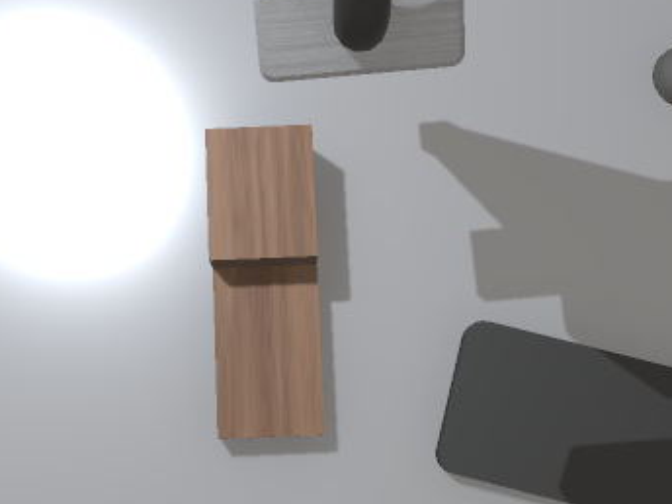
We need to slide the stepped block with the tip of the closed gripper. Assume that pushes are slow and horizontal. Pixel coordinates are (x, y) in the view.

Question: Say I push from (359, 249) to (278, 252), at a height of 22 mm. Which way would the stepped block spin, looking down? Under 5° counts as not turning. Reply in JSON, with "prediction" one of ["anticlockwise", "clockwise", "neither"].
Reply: {"prediction": "neither"}
